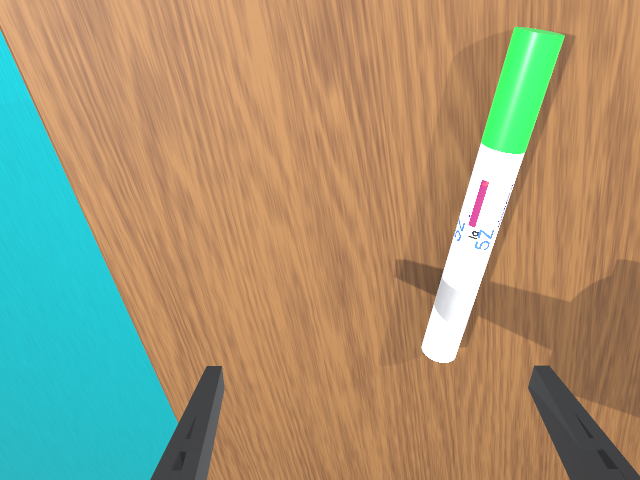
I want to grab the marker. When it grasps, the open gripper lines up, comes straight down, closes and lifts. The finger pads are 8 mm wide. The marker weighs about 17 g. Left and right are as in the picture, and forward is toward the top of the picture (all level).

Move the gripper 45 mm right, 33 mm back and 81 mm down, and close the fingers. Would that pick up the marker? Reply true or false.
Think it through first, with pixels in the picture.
Open fingertips: (362, 297) and (549, 297)
Their height above the table: 8 mm
Way in: clear.
The fingers overlap it by 8 mm from their tips.
Width at the pads: 16 mm
Once gripped, the pads press on it about 5° from head-on.
Weight: about 17 g
Center of mass: (480, 216), 40 mm horizontally from the middle of where it's gripped
The pads can hold that.
Answer: true

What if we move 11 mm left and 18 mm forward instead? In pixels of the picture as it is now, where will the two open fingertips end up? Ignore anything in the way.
(173, 325) and (502, 324)

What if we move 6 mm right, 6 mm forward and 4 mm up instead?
(242, 371) and (564, 370)

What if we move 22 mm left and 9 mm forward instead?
(133, 352) and (451, 352)

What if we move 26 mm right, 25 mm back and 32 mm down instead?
(318, 362) and (556, 362)
